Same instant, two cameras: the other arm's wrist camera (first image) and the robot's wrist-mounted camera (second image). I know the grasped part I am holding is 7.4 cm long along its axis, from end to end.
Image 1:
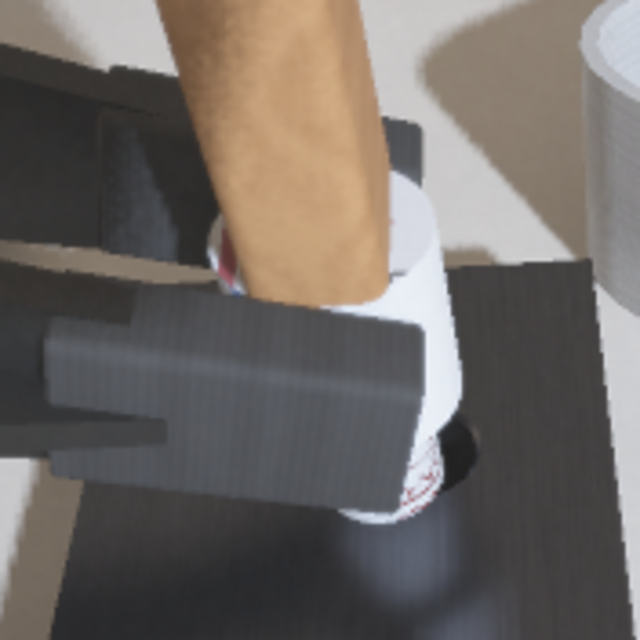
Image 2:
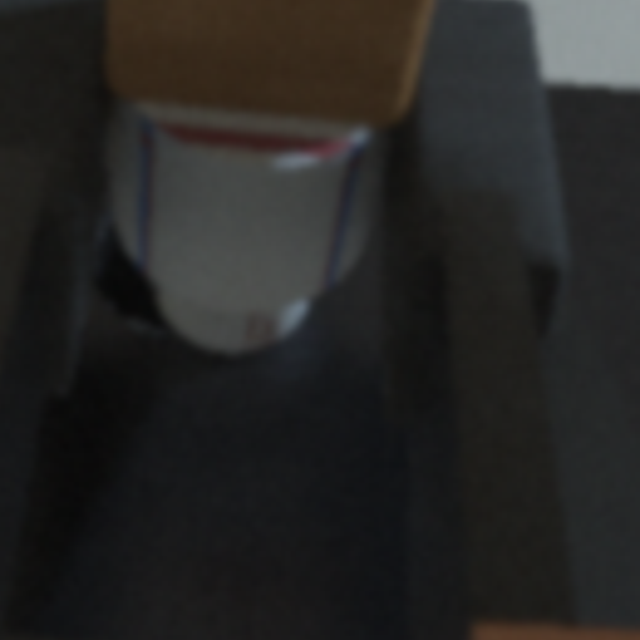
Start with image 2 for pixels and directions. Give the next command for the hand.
Tilt the grasped part's rear end 2.8° left, pivoting on its tip. Move the grasped part 5 mm left and 4 mm to the far side. Then guide it straight in.
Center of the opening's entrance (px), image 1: x=412, y=449
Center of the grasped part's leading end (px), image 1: x=384, y=480
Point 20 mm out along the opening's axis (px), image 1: x=388, y=313
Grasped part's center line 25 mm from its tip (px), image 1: x=343, y=313
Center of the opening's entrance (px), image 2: x=177, y=256
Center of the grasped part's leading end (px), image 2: x=232, y=287
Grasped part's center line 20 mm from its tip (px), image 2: x=247, y=161
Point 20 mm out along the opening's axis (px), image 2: x=174, y=124
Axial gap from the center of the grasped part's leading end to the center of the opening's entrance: 0 mm
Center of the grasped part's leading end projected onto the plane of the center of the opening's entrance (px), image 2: x=231, y=290
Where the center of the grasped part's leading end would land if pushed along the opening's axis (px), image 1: x=385, y=483
